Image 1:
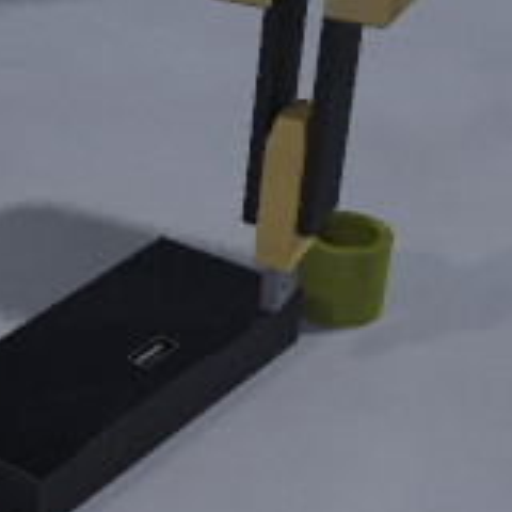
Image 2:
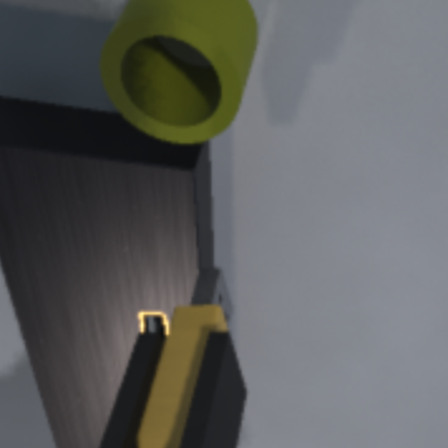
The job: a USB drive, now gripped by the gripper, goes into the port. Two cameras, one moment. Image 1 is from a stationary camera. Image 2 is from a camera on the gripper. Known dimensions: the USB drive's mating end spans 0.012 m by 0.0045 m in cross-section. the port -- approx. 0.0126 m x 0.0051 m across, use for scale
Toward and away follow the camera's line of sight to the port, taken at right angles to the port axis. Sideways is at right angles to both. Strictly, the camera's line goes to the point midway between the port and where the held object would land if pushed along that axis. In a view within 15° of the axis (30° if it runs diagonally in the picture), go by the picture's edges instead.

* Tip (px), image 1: (277, 298)
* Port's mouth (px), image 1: (153, 351)
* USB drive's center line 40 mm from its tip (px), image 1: (295, 144)
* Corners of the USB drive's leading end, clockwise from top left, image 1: (277, 284), (296, 289), (277, 313), (258, 308)
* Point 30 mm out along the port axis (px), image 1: (161, 239)
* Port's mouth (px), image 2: (155, 332)
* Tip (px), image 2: (217, 288)
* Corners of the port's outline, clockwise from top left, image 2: (141, 312), (164, 315), (168, 351), (146, 349)
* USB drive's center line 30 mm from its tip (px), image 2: (189, 403)
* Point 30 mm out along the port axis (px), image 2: (122, 436)
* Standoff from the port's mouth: 9 mm
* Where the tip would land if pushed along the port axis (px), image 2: (224, 260)
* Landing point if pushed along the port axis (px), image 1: (273, 331)
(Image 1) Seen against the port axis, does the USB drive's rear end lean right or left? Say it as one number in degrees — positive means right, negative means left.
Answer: 0
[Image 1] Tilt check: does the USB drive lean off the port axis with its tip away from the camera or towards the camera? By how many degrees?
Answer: Away, 1°
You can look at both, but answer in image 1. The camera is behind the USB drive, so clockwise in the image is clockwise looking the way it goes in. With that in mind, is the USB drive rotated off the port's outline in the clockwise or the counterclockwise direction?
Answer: It's rotated off in the counterclockwise direction.
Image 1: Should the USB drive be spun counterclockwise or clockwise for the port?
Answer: Clockwise
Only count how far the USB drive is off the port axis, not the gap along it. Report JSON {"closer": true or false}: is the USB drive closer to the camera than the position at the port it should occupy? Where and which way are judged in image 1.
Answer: {"closer": false}
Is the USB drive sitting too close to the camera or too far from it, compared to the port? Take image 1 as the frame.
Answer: Too far
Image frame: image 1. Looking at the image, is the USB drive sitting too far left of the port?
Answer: No
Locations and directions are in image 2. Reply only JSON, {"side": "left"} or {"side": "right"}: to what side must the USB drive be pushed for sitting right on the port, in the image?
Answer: {"side": "left"}
